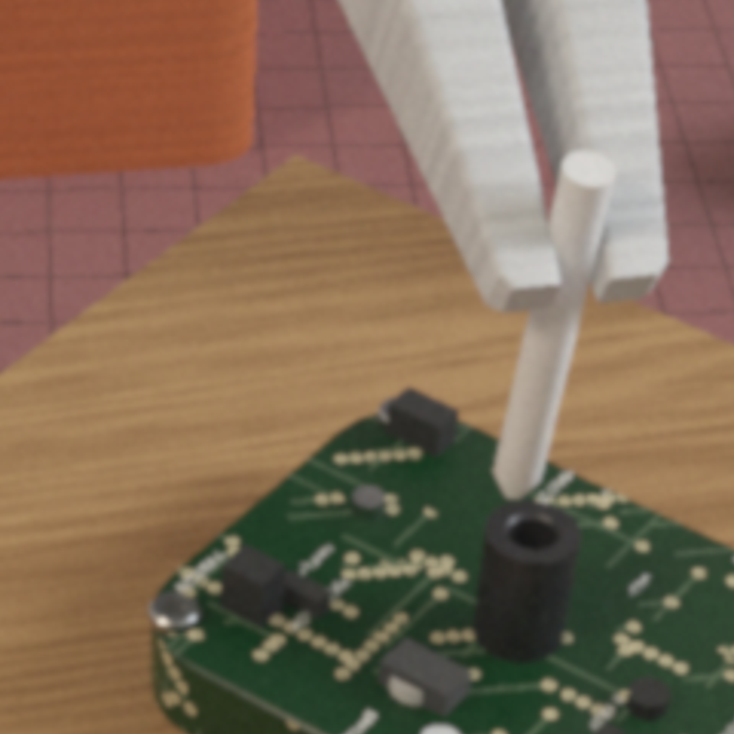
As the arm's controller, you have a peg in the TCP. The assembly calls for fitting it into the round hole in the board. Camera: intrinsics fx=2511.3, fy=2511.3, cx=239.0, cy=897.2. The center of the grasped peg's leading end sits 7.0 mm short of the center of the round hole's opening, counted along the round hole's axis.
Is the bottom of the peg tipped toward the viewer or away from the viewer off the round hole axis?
away

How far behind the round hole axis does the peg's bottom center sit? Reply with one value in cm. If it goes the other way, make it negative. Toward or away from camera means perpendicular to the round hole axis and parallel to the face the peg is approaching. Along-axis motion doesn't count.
-0.19

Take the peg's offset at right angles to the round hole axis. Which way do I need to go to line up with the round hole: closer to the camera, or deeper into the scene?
Deeper into the scene.

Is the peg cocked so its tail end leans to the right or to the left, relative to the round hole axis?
right

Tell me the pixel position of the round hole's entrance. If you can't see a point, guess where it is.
(533, 531)

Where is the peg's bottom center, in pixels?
(512, 492)

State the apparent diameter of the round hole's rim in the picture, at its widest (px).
50 px

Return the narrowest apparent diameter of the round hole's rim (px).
32 px

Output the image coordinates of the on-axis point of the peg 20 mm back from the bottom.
(543, 364)

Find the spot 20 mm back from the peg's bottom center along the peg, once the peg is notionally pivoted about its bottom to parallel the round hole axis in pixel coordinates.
(532, 352)

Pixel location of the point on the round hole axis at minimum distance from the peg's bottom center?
(539, 485)
